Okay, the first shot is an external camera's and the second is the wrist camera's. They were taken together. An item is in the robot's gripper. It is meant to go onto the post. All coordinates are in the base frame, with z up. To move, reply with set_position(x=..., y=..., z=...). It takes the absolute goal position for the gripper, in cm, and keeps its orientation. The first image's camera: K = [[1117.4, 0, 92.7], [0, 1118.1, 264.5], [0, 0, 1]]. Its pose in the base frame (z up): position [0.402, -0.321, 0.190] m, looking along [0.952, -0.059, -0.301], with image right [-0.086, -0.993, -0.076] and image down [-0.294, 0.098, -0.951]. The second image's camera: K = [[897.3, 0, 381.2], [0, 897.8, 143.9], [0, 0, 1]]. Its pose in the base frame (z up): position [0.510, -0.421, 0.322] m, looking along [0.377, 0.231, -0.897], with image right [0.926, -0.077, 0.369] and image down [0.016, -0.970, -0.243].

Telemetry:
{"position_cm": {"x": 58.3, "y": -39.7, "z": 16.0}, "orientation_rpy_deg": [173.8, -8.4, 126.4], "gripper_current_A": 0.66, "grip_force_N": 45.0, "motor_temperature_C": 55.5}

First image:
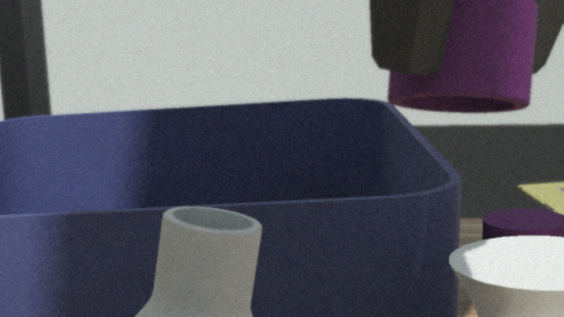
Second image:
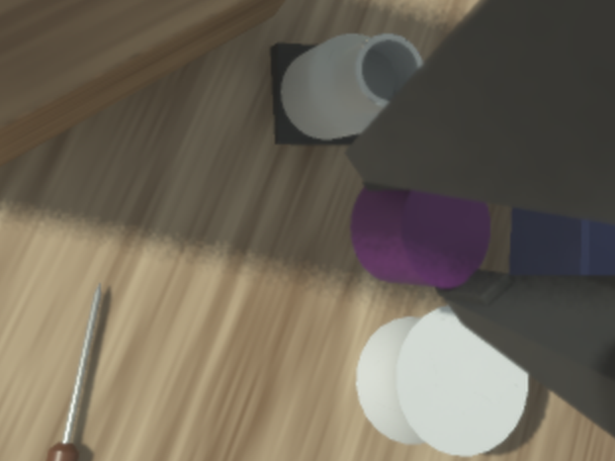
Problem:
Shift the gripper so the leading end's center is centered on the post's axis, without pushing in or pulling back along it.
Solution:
set_position(x=59.3, y=-36.1, z=16.7)
